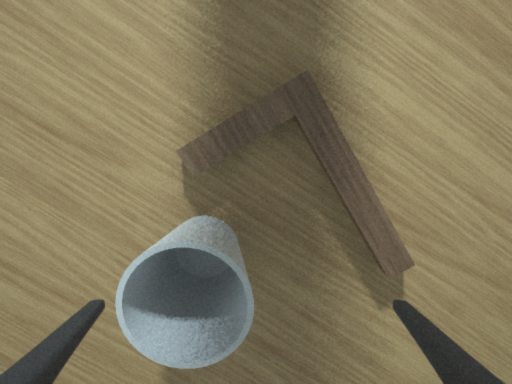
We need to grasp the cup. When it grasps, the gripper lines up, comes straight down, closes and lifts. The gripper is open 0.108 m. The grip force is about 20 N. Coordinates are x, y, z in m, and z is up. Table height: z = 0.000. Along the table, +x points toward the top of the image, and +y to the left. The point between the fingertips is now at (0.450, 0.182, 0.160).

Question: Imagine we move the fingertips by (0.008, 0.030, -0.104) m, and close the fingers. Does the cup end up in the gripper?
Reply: No.
